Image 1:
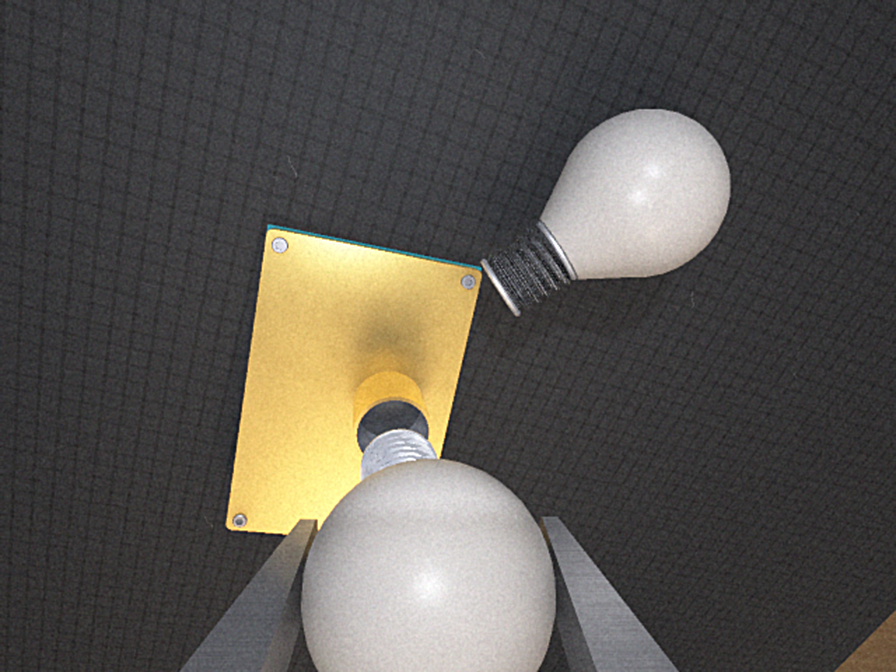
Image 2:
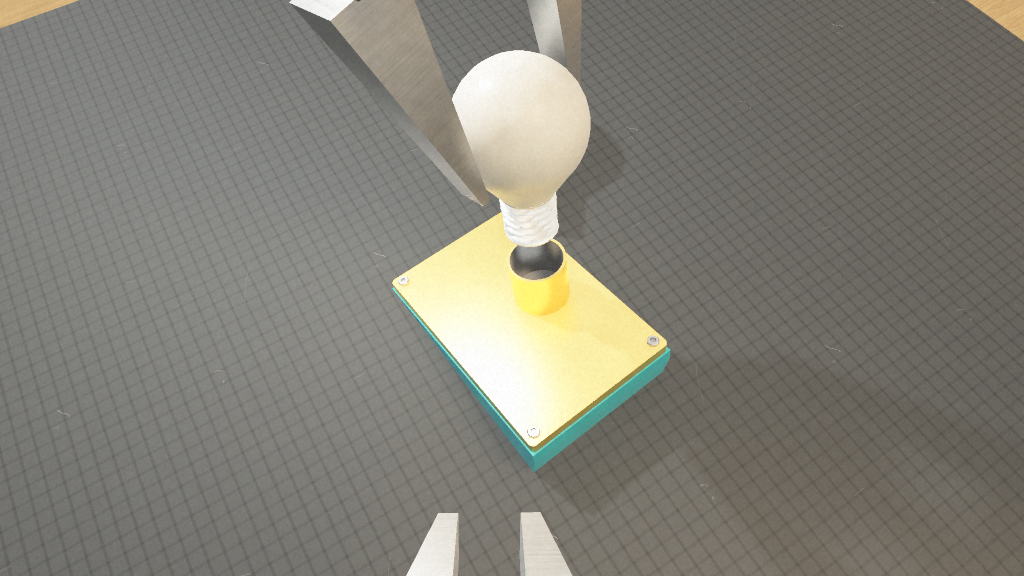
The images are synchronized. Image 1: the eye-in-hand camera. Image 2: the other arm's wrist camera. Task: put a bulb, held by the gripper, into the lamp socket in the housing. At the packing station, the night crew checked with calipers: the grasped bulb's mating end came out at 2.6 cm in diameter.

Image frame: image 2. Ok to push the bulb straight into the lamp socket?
Yes. It's lined up and straight, so slide it straight in.
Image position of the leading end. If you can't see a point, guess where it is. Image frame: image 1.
[398, 462]
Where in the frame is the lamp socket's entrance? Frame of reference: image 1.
[393, 434]
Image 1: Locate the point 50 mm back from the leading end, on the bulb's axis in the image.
[422, 559]
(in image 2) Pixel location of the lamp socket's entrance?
[536, 258]
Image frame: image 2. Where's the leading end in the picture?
[531, 228]
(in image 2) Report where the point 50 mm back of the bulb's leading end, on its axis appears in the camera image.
[521, 144]
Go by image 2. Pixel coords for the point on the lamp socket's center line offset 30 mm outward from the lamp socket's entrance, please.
[529, 217]
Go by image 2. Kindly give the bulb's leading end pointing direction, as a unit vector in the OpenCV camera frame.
[0.11, 0.63, 0.77]
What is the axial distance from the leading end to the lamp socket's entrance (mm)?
22.0 mm
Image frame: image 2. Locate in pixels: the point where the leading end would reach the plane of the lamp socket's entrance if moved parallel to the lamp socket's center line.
[536, 258]
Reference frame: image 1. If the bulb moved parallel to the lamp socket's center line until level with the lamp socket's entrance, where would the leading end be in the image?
[393, 434]
